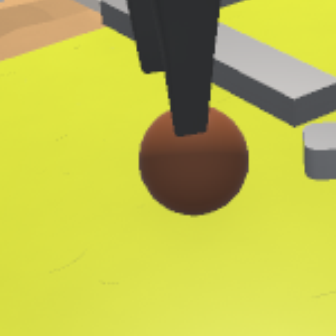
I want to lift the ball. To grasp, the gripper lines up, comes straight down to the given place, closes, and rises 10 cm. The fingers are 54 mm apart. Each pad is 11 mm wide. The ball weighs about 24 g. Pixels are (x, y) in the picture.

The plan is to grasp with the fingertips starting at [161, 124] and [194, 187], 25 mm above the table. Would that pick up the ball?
Yes.
